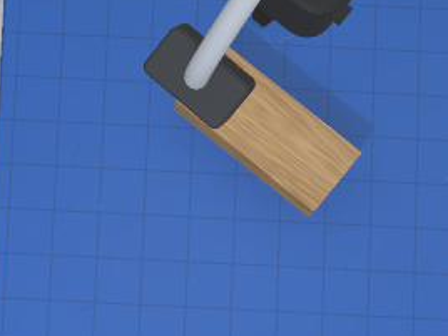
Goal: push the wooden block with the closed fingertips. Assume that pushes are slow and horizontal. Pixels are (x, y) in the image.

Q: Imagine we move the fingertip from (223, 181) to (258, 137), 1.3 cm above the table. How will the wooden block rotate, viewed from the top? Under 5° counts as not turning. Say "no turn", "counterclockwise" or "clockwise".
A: no turn

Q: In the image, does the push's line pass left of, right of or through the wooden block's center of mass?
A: Through it

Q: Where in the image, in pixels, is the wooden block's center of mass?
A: (266, 130)

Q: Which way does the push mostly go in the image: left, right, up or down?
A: up
